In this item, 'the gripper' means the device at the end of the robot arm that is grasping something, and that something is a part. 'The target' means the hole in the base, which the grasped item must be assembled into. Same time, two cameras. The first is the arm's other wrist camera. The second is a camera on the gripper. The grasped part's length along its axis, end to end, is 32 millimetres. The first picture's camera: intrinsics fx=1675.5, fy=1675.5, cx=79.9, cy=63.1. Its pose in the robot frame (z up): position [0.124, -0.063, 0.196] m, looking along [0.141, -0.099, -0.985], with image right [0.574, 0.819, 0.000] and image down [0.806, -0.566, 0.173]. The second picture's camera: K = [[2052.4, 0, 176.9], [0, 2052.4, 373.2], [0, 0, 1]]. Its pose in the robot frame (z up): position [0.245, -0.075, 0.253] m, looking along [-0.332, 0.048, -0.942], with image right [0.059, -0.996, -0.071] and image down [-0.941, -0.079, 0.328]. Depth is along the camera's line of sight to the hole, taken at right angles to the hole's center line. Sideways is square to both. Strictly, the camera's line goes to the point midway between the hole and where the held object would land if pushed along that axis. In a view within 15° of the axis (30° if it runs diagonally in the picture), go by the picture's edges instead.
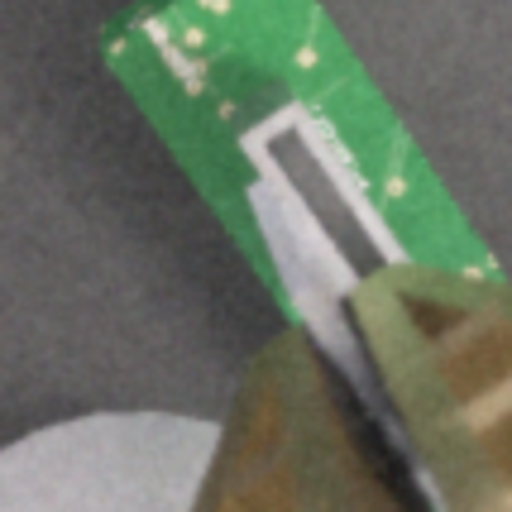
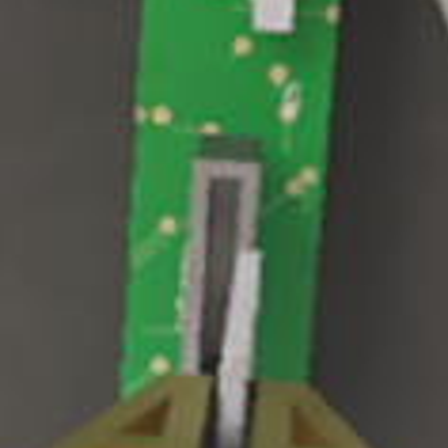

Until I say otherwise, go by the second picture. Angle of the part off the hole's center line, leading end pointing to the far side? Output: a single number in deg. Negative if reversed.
0
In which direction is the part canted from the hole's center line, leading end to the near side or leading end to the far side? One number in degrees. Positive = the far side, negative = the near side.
0
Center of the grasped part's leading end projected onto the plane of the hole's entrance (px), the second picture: (248, 312)
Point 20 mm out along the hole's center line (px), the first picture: (383, 296)
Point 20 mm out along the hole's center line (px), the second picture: (207, 344)
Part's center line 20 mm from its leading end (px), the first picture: (367, 365)
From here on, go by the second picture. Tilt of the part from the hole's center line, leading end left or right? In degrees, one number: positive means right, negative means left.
0
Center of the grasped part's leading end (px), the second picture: (241, 362)
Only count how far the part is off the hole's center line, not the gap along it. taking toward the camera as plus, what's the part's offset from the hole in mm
-2.2 mm
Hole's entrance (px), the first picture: (348, 235)
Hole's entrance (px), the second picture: (217, 288)
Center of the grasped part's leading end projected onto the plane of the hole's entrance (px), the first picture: (304, 235)
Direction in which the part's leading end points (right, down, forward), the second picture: [0.07, -0.33, 0.94]
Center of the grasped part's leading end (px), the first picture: (330, 287)
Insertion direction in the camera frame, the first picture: [0.00, -0.17, 0.98]
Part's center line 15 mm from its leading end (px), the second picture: (235, 411)
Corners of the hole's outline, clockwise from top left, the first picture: (264, 144), (292, 126), (429, 324), (402, 341)
